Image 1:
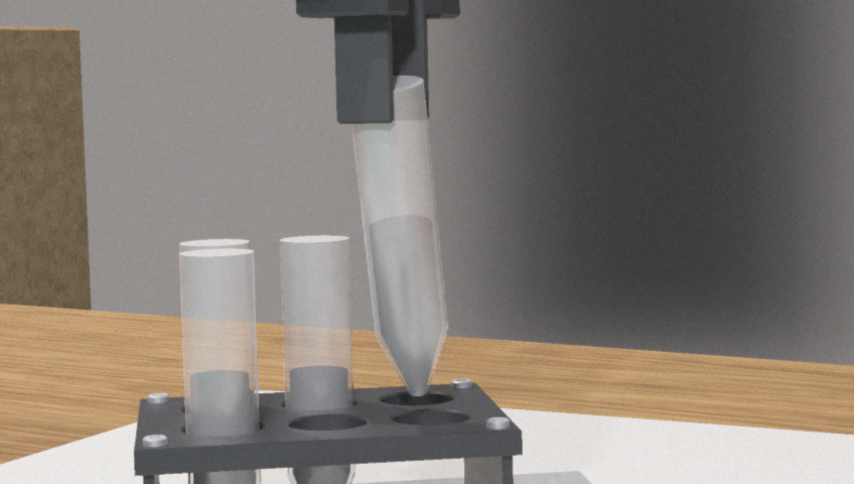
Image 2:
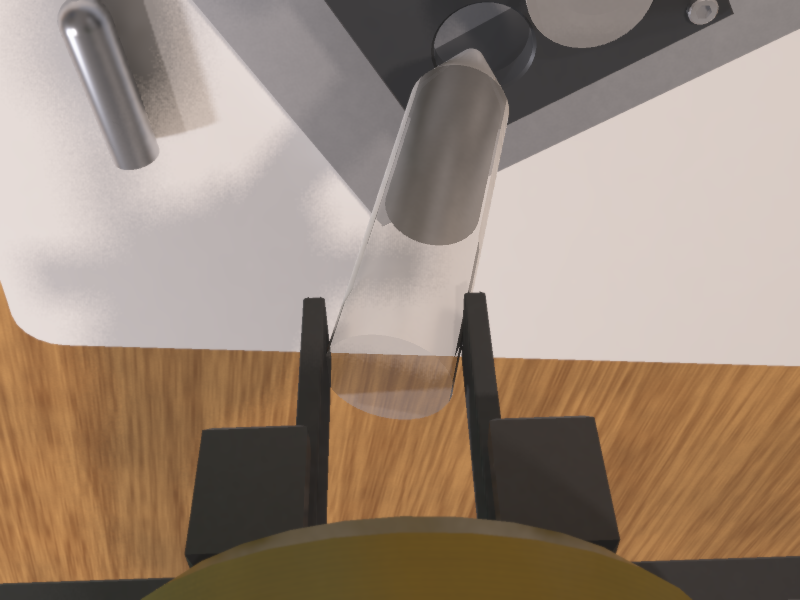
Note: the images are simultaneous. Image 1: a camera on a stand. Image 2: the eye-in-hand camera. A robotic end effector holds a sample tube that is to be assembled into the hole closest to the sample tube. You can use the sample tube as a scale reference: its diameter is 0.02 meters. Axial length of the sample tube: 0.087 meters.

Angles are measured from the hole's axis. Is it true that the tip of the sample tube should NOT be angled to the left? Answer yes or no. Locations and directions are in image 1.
no

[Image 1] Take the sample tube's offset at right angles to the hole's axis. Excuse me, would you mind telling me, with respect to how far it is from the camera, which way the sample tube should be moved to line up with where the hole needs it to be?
Farther from the camera

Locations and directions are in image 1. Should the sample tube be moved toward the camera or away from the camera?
away from the camera

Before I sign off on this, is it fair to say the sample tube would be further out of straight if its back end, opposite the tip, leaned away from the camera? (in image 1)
No

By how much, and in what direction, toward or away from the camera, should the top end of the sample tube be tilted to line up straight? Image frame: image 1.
12° away from the camera

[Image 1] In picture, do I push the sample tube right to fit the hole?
Yes
